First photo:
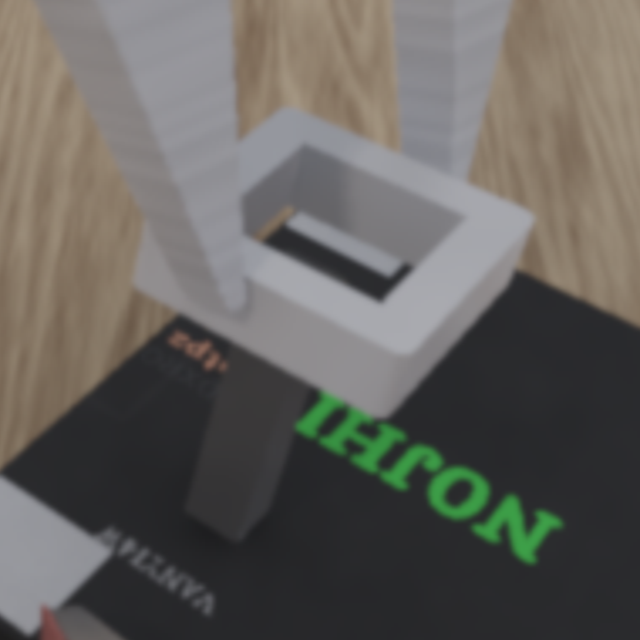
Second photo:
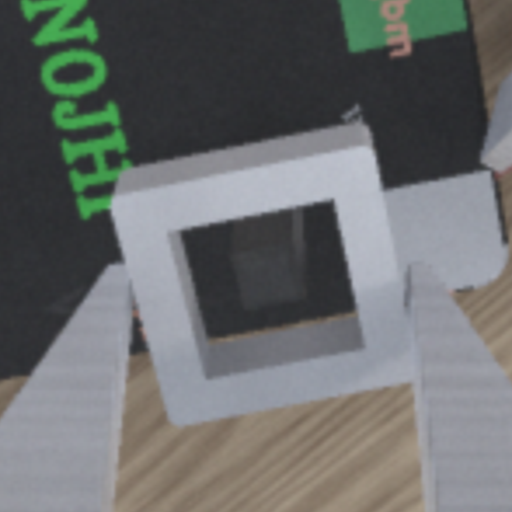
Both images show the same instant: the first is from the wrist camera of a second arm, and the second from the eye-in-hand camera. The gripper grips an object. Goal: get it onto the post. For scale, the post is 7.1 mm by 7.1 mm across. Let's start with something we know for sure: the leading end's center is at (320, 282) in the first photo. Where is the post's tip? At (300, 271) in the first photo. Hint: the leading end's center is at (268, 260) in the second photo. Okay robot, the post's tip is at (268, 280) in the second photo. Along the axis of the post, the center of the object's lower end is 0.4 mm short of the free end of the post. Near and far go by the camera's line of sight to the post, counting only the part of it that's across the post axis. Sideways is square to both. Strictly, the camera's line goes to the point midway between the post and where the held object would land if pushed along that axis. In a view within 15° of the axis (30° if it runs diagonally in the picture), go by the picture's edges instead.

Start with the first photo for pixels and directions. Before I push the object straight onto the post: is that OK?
Yes. It's lined up and straight, so push it straight on.
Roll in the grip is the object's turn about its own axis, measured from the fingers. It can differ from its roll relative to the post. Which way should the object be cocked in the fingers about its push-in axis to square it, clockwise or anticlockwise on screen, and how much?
clockwise, 12°
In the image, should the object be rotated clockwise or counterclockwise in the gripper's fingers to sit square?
clockwise
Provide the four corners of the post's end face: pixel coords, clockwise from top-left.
(265, 272), (290, 249), (334, 271), (309, 295)
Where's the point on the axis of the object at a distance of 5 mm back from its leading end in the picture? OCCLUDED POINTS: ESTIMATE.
(332, 244)
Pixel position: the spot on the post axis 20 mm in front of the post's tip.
(350, 106)
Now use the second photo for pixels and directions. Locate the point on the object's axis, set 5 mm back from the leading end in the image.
(268, 279)
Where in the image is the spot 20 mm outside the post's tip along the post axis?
(266, 362)
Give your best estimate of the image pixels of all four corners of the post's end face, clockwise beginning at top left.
(241, 264), (286, 255), (295, 296), (251, 304)
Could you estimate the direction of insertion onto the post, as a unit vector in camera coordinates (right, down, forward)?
[-0.02, -0.35, 0.94]
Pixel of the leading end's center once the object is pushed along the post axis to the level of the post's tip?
(268, 259)
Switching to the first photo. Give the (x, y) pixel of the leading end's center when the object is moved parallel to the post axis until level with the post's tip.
(319, 285)
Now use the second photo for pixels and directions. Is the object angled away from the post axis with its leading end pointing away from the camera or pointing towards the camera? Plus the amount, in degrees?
0°
